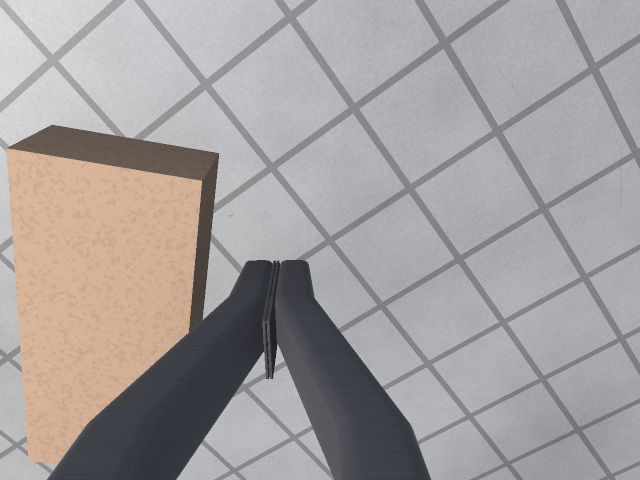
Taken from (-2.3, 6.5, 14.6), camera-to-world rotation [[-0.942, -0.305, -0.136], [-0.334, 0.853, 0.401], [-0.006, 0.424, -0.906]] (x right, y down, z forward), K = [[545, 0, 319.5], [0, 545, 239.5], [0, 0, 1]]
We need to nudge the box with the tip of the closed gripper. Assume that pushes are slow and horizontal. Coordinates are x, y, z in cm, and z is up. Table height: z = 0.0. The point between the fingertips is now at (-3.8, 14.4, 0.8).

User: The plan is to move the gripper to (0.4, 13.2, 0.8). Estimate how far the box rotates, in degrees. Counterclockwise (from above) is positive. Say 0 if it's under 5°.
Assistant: 30
